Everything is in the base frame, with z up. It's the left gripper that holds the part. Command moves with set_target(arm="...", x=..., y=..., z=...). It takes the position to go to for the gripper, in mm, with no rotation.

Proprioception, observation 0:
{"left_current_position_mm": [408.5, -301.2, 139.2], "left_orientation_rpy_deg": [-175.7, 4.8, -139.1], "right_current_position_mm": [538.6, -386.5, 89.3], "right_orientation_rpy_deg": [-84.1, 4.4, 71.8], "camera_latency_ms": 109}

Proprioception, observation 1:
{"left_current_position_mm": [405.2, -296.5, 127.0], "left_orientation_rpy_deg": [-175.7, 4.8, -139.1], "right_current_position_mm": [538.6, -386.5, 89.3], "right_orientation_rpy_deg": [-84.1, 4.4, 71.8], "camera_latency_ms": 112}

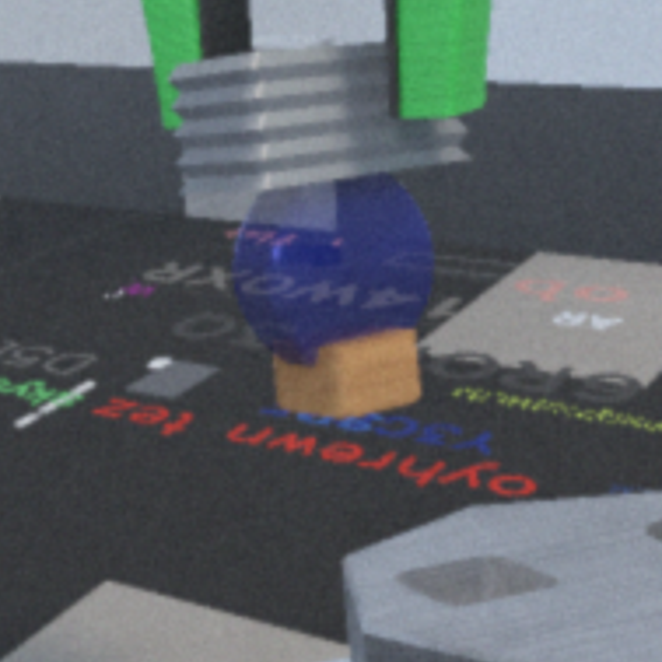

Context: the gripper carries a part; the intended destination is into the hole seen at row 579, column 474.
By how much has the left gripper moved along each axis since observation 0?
[-3.3, 4.7, -12.2]
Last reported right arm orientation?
[-84.1, 4.4, 71.8]
